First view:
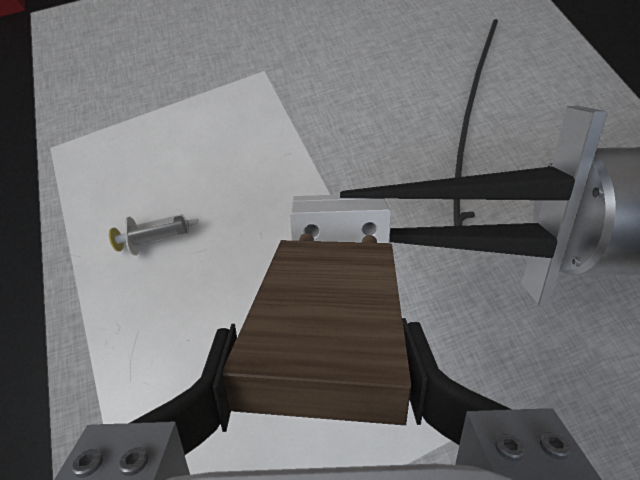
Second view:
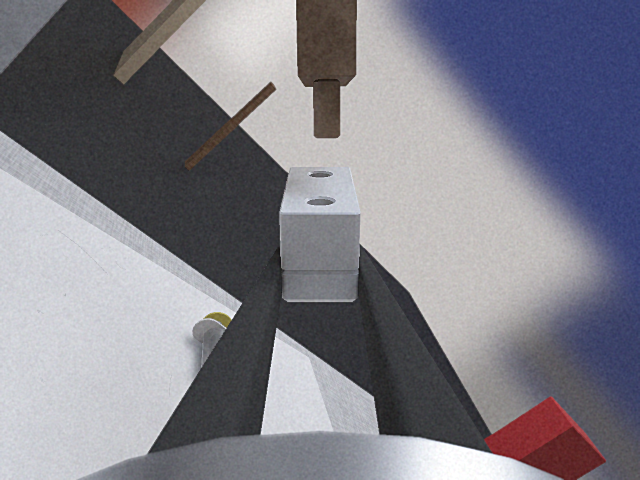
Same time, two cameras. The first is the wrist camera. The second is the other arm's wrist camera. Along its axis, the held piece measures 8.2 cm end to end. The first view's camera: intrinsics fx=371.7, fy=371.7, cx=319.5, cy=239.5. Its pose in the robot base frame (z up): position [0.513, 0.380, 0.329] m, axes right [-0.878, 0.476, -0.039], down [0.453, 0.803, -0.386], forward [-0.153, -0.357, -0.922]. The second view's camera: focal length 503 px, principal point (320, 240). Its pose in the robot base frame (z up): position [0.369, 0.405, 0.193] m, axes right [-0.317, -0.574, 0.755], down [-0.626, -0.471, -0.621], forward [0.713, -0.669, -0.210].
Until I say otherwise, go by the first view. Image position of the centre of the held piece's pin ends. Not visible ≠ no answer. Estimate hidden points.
(337, 240)

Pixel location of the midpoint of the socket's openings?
(340, 230)

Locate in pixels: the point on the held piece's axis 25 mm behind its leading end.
(333, 271)

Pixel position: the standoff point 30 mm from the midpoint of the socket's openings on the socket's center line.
(346, 263)

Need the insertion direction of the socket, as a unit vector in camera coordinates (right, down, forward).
[-0.02, -0.44, 0.90]

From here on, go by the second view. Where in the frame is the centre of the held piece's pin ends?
(326, 135)

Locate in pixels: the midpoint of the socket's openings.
(319, 186)

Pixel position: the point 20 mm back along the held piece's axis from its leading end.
(325, 56)

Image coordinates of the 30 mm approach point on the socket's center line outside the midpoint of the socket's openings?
(319, 70)

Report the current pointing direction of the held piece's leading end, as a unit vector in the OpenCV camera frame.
[0.01, 0.97, 0.25]

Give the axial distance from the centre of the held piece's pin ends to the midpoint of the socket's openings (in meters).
0.0133

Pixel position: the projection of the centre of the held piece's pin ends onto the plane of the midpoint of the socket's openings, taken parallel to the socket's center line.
(326, 184)

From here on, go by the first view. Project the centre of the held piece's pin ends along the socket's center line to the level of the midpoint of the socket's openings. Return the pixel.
(335, 227)

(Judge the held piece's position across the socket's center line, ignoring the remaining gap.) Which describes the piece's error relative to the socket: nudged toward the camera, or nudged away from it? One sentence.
It's nudged toward the camera.

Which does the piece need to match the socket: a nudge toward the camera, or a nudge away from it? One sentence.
It needs a nudge away from the camera.

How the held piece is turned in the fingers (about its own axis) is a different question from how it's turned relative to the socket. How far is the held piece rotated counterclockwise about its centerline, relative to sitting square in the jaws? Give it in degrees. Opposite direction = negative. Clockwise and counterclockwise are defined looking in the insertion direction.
0

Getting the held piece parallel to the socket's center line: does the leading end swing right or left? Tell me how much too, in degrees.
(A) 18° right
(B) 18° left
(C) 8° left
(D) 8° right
C

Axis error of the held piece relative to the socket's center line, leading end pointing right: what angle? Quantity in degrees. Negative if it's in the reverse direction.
8

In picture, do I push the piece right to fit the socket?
Yes

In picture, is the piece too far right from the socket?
No

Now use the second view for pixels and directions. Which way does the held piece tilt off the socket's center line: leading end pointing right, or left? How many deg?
1° right
